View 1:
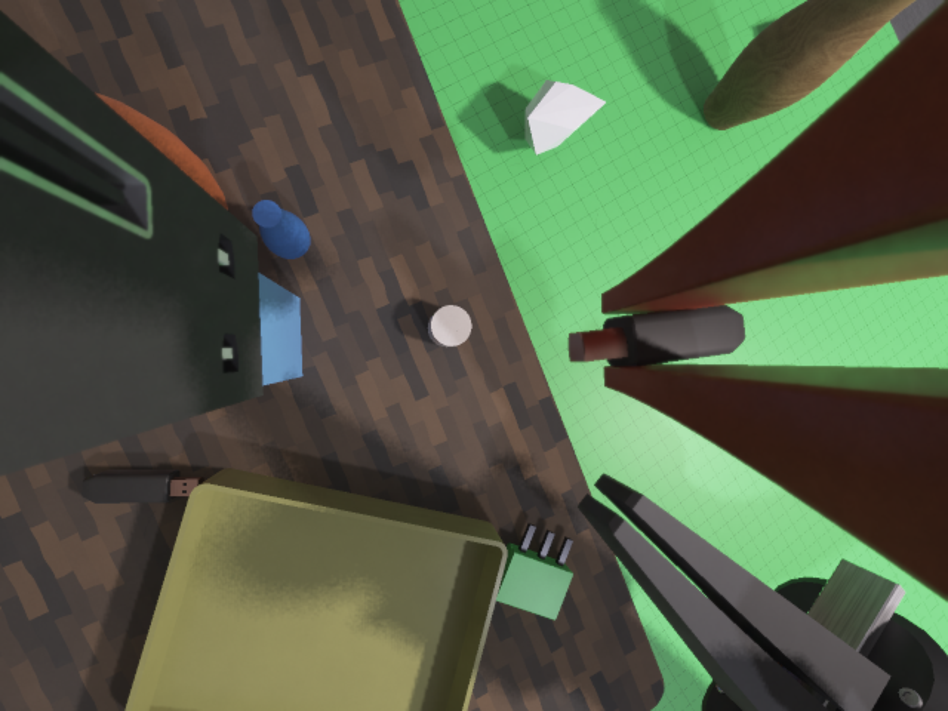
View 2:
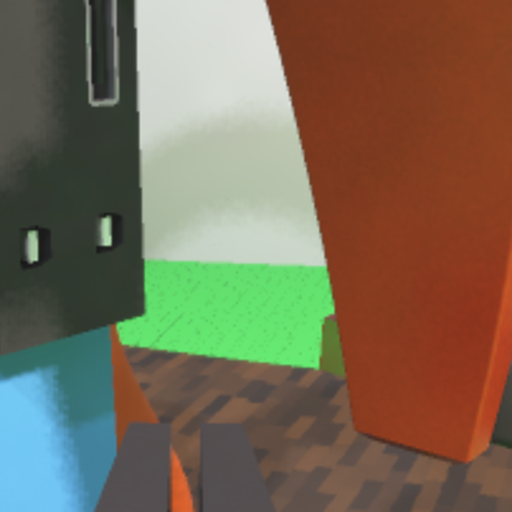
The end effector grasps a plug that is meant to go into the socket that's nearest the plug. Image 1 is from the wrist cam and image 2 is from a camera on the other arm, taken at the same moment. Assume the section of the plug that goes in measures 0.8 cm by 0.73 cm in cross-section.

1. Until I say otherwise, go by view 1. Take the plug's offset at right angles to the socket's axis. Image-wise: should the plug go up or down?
Up
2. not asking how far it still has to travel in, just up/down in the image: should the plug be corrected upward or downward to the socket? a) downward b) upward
b
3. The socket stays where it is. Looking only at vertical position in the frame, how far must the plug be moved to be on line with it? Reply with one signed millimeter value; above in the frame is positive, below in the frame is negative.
+1.2 mm
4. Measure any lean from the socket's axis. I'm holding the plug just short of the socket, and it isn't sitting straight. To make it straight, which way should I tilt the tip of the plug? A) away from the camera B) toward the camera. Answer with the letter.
A
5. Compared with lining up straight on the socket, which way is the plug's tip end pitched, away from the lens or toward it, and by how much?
Toward the lens, 4°
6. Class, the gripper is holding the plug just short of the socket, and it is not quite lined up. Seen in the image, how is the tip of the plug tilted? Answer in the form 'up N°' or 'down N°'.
down 4°
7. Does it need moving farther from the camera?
No.
